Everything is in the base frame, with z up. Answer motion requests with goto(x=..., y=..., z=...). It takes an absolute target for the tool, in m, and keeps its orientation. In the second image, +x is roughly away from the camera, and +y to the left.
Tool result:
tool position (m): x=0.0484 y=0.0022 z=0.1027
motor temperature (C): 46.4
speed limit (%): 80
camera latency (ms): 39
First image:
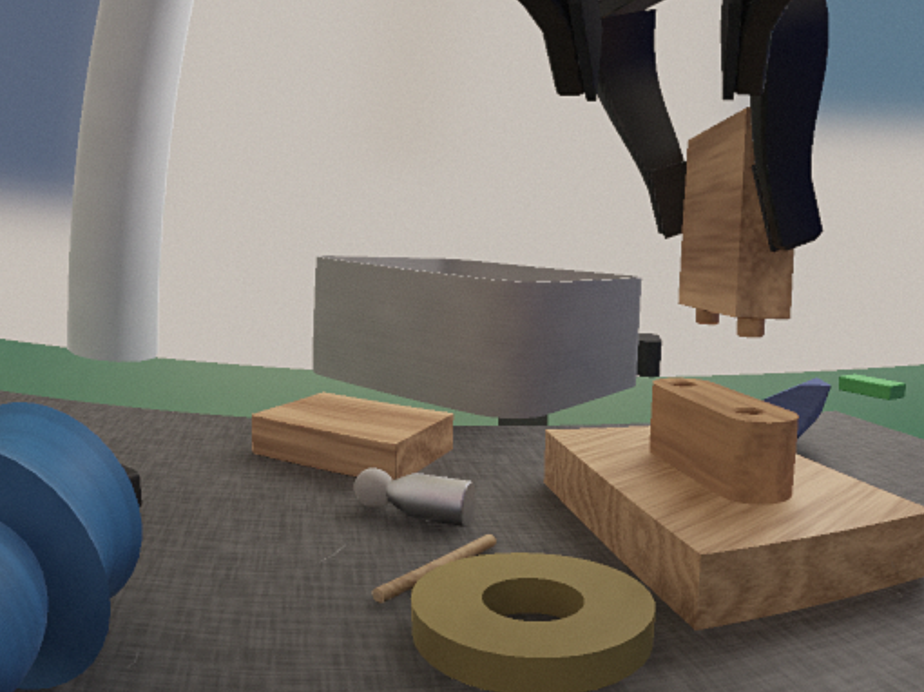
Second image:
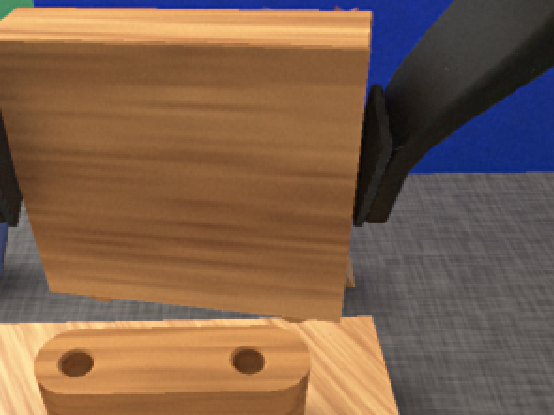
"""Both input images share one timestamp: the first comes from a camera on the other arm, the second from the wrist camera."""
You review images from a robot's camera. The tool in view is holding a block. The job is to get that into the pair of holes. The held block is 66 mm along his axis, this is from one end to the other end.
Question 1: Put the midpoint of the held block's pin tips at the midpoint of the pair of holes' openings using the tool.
goto(x=0.0510, y=0.0128, z=0.0782)

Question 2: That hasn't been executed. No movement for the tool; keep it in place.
goto(x=0.0484, y=0.0022, z=0.1027)
